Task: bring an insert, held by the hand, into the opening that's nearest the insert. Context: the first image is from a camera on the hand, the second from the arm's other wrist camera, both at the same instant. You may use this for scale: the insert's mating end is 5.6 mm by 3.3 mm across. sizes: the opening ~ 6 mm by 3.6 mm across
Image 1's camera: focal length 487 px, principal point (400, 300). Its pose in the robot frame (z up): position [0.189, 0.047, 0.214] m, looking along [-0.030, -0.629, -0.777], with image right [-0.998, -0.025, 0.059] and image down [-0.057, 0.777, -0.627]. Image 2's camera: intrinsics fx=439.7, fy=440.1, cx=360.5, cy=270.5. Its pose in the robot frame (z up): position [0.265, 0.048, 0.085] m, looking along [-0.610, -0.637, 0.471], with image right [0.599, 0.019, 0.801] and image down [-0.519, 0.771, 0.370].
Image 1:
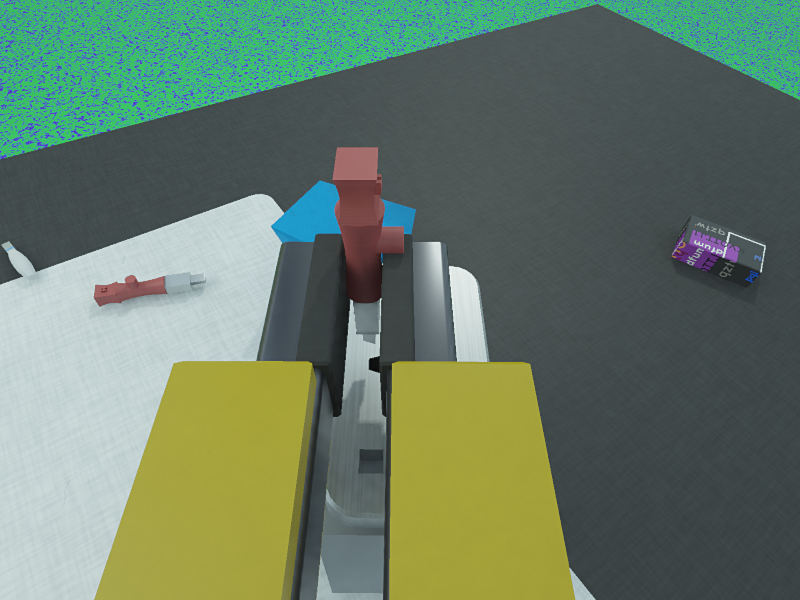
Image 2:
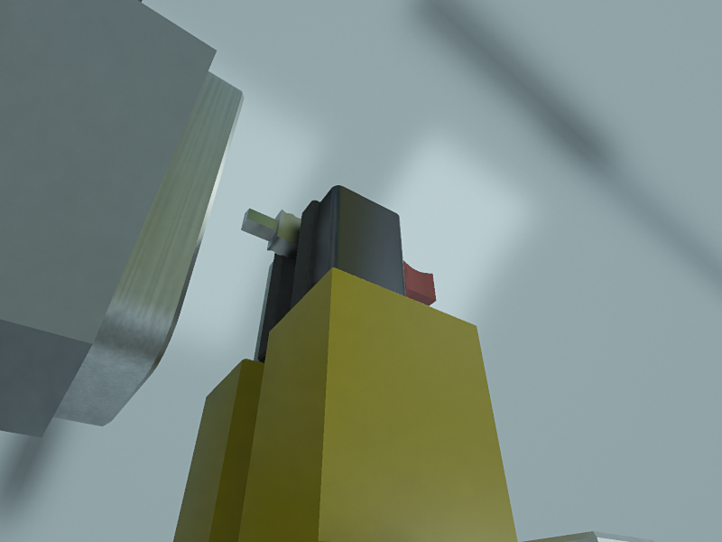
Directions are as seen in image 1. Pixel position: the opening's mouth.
(375, 364)

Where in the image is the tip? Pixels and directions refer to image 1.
(369, 335)

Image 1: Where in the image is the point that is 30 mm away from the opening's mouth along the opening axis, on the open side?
(377, 296)

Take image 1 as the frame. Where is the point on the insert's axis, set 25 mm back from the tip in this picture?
(364, 273)

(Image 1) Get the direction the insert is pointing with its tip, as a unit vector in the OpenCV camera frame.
[0.00, 0.62, 0.78]

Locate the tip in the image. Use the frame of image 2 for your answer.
(245, 217)

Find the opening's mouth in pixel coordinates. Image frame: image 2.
(200, 212)

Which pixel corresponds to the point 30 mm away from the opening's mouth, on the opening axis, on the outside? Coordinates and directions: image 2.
(315, 264)

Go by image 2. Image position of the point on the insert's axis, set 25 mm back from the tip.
(337, 256)

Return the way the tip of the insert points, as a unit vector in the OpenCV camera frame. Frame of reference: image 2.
[-0.83, -0.35, -0.43]

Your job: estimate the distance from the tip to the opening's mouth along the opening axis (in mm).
9.5

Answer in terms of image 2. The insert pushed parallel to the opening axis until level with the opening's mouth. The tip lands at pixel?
(206, 199)

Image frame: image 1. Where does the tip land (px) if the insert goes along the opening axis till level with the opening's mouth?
(369, 354)

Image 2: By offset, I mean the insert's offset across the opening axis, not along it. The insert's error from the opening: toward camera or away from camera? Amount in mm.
Away from camera, 0.8 mm.

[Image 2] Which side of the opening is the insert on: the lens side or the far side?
the far side

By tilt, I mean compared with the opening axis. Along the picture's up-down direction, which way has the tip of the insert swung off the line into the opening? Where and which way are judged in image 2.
Downward

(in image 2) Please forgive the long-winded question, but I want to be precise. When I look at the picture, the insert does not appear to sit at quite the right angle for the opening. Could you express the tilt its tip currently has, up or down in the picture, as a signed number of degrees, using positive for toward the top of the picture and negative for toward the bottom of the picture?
-2°

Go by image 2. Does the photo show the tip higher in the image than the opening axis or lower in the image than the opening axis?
higher

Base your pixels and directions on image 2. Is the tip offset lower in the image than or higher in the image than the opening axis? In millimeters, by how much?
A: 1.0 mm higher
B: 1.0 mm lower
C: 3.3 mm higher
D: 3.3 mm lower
C

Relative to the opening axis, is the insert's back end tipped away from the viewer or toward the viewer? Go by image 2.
toward

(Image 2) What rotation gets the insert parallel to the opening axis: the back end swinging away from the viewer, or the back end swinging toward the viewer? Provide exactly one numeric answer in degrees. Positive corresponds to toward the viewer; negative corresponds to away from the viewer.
-2
